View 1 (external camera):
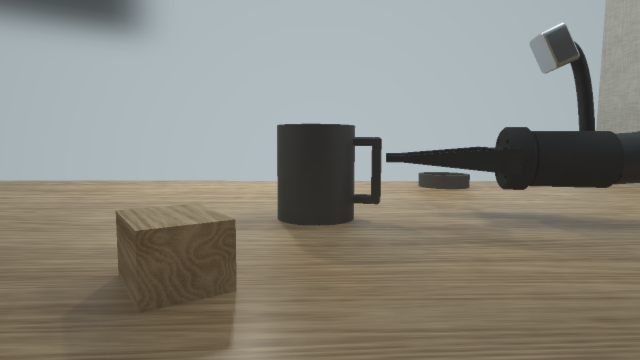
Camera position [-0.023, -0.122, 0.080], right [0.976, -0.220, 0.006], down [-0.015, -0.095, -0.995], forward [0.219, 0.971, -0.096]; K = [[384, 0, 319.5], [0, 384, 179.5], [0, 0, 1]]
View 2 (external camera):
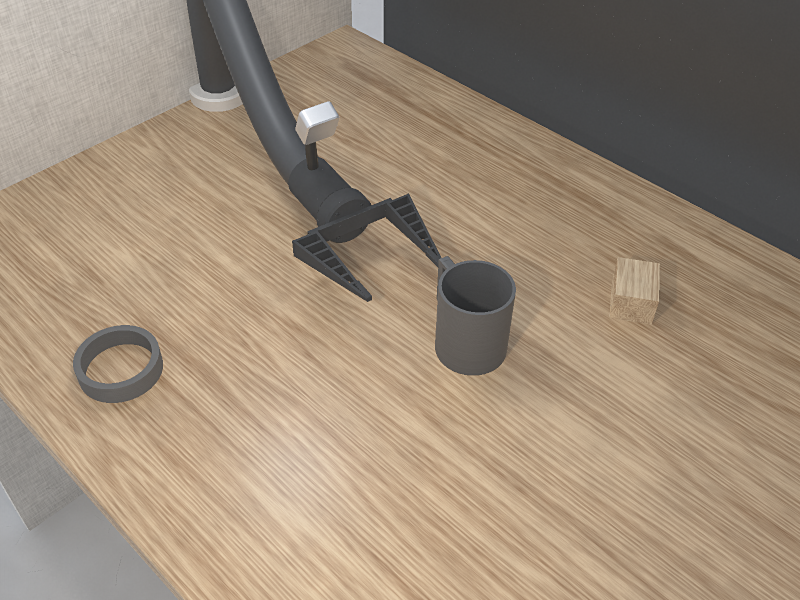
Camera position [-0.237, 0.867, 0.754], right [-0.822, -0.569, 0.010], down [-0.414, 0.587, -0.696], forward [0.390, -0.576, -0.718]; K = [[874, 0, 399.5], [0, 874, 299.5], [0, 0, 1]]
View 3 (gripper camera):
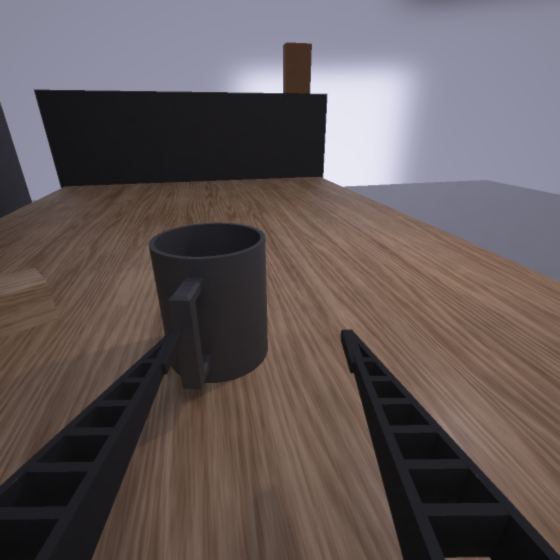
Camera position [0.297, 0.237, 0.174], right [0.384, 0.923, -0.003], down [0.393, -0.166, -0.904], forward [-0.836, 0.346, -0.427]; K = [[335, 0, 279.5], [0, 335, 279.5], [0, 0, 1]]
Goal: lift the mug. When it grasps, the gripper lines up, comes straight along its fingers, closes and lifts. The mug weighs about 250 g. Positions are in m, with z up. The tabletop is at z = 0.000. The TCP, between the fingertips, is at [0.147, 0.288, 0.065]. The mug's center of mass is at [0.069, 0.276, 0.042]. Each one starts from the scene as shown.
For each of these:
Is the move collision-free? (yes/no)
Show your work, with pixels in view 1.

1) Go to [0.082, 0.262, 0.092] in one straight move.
Path of the gripper's tip: [386, 157] to [337, 131]
Height above the table: 0.065 m to 0.092 m
After 0.009 m, a finger hits the mug at [380, 152].
Answer: no

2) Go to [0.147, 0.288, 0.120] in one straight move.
Path of the gripper's tip: [386, 157] to [387, 108]
Height above the table: 0.065 m to 0.120 m
Nothing is in the way.
Answer: yes

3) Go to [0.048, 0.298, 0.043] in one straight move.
Path of the gripper's tip: [386, 157] to [299, 176]
Height above the table: 0.065 m to 0.043 m
After 0.006 m, a finger hits the mug at [380, 162].
Answer: no
